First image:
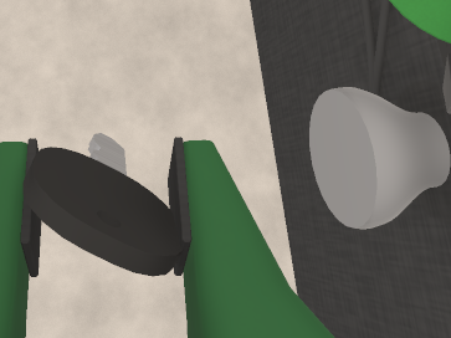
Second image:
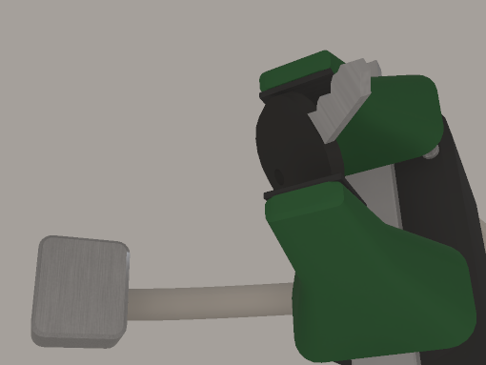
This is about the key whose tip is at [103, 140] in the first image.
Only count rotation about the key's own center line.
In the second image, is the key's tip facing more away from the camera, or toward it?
toward

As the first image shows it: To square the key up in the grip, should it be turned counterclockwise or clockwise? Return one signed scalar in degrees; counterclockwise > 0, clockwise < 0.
28

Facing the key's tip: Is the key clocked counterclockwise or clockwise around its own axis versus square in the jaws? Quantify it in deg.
counterclockwise, 28 deg

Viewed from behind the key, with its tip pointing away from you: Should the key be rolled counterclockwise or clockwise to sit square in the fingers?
counterclockwise

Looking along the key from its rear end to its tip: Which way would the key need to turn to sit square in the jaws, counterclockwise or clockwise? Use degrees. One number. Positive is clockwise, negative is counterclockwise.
-28
